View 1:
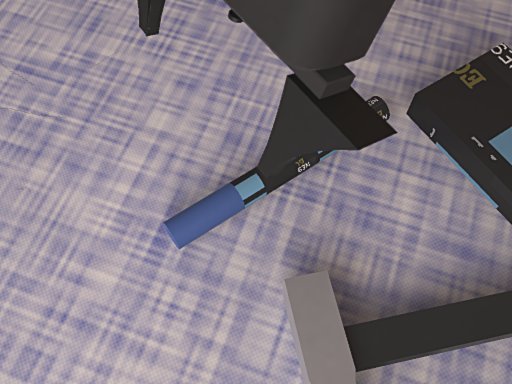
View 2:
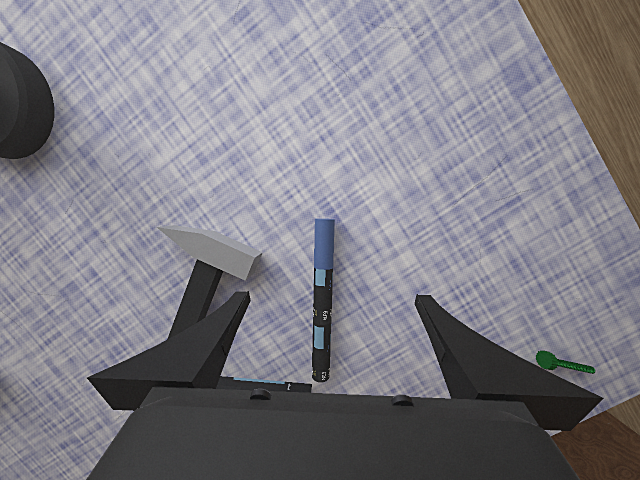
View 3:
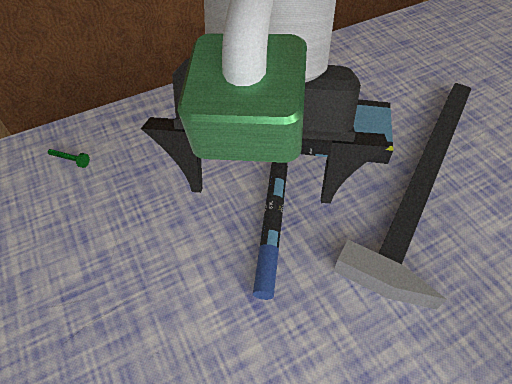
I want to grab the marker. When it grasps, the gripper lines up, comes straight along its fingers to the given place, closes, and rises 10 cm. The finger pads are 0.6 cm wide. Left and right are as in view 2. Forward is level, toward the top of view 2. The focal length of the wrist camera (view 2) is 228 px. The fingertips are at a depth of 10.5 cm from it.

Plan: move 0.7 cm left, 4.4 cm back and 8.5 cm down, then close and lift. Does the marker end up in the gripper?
Yes
